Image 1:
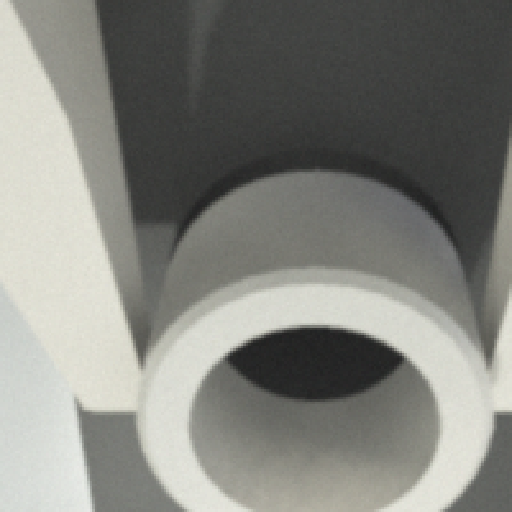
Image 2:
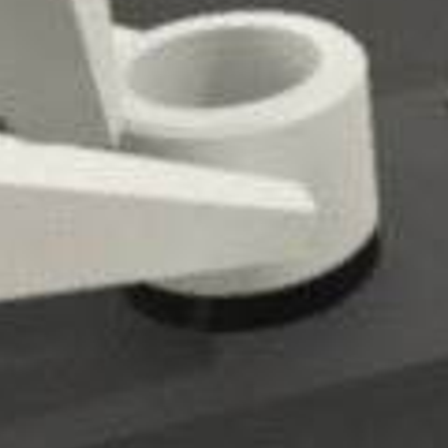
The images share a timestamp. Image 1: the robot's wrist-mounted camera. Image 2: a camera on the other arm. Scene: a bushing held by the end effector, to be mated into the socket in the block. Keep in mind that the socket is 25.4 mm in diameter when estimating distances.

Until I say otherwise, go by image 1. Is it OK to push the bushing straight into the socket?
Yes. It's lined up and straight, so slide it straight in.
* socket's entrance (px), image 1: (315, 291)
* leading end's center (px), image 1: (315, 315)
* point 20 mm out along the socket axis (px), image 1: (315, 433)
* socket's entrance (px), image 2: (248, 255)
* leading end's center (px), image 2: (244, 218)
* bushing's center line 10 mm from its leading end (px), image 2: (231, 124)
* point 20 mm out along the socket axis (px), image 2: (222, 64)
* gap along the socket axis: 4.1 mm
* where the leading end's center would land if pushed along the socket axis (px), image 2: (248, 255)
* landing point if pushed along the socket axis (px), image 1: (315, 291)
